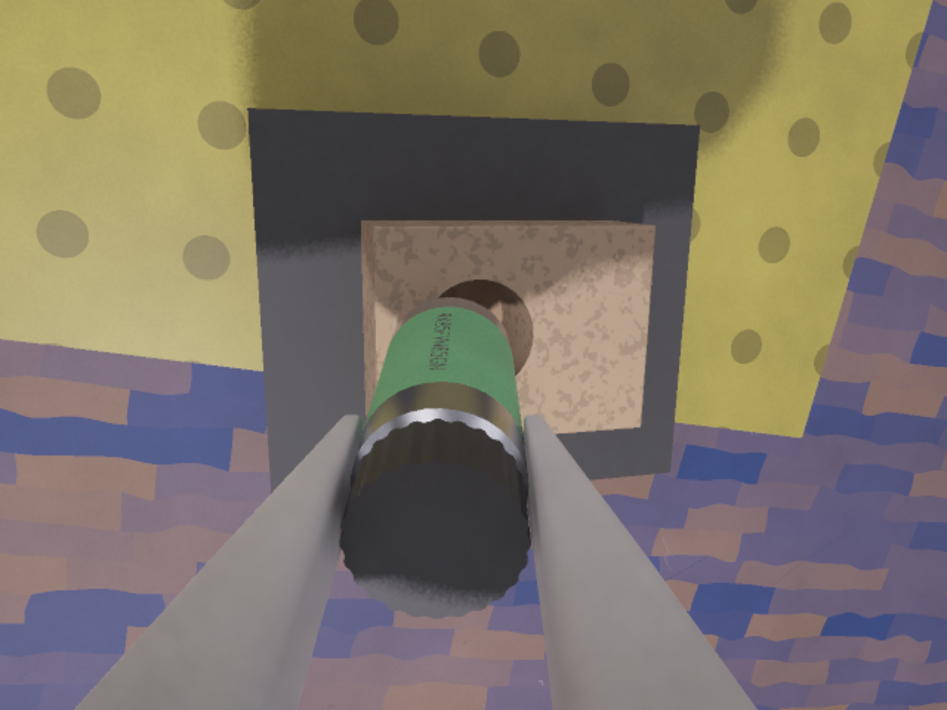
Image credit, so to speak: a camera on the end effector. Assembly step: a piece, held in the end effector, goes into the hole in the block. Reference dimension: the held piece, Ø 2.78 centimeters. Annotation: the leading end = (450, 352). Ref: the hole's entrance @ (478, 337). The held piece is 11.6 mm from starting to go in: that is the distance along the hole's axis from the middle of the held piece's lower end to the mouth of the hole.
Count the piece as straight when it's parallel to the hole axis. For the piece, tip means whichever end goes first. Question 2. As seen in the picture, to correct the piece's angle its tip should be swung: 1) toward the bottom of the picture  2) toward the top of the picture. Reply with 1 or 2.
1
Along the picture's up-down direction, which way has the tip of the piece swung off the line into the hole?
Upward
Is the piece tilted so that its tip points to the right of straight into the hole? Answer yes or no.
yes
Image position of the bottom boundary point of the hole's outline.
(477, 394)
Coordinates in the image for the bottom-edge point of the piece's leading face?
(451, 399)
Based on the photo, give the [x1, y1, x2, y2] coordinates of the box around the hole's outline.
[420, 279, 533, 394]
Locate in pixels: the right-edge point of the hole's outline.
(533, 334)
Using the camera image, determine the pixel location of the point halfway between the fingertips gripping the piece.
(443, 441)
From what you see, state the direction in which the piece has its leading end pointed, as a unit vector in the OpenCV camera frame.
[0.00, -0.39, 0.92]
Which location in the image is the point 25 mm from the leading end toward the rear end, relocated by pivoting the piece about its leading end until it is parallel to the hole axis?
(479, 381)
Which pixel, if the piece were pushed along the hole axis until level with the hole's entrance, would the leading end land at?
(440, 342)
